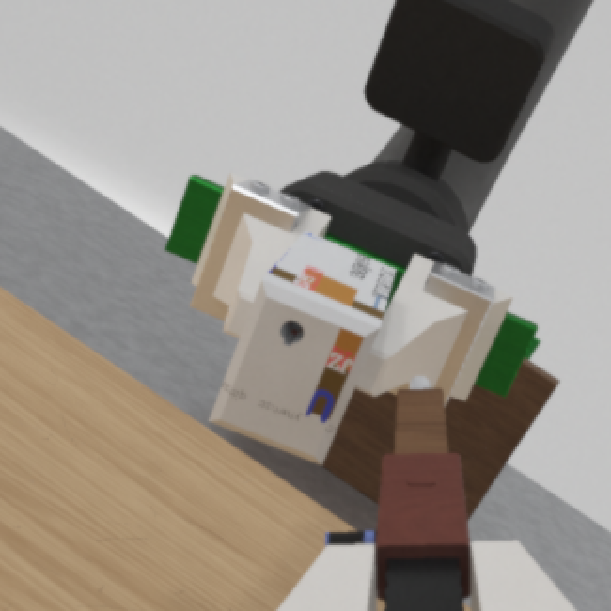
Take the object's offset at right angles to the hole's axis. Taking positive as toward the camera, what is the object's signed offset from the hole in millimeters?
-1.8 mm
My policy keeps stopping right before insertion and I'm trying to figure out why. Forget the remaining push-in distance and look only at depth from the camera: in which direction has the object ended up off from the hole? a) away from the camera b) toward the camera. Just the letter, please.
a
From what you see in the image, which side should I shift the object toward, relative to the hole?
The left
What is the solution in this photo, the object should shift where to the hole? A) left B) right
A
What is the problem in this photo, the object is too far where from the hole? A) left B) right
B
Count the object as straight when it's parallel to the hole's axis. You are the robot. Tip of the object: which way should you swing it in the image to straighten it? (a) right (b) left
a
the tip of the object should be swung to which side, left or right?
right
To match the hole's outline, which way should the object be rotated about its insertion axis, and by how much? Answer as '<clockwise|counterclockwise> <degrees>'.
clockwise 23.7
